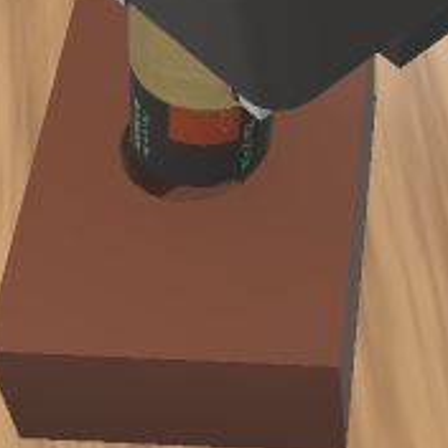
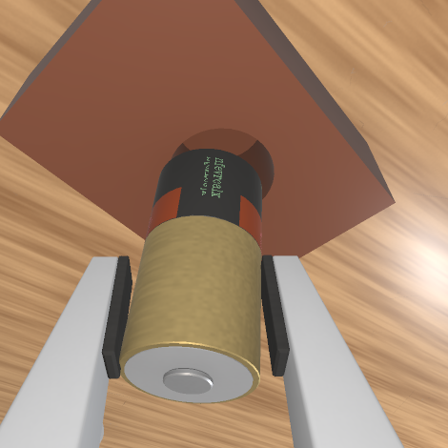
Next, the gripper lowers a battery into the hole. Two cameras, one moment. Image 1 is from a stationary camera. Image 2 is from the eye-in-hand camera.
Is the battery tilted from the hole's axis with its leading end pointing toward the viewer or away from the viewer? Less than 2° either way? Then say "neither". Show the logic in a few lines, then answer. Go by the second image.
Leading end at (210,189)
50 mm back along its center line: (188,378)
If it were straight, that would be at (211,363)
The difference has a component of 16.8 px away from the viewer
At about 3.03 px/mm, that's 16.8 / 3.03 = 5.5 mm
Its tail end leans asin(5.5 / 50) = 6° that way, so its leading end points toward the viewer
Answer: Toward

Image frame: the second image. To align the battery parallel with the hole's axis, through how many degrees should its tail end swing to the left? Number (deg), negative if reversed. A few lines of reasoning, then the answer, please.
Leading end at (210,189)
50 mm back along its center line: (188,378)
If it were straight, that would be at (211,363)
The difference has a component of 24.1 px to the left
At about 5.65 px/mm, that's 24.1 / 5.65 = 4.3 mm
Its tail end leans asin(4.3 / 50) = 5° that way, so its leading end points to the right
Answer: -5
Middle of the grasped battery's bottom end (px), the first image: (200,133)
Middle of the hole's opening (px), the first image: (192,143)
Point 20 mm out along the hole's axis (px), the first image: (180,73)
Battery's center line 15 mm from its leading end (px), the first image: (203,79)
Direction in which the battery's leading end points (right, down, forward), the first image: [-0.13, 0.65, 0.75]
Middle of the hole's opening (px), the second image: (221,176)
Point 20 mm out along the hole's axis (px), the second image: (222,227)
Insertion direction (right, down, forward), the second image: [-0.01, -0.70, 0.72]
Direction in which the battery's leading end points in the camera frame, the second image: [0.08, -0.77, 0.63]
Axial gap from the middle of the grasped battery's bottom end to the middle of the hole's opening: 5.3 mm
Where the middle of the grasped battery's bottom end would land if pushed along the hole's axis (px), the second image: (209,177)
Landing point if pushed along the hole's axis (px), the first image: (203,151)
